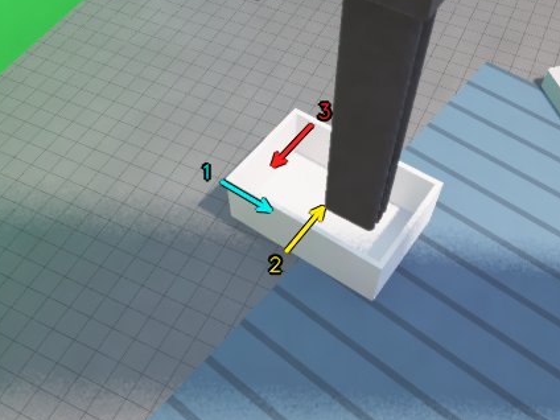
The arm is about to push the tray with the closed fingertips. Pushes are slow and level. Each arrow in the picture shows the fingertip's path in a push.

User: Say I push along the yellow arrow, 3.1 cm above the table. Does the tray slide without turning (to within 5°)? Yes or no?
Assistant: Yes
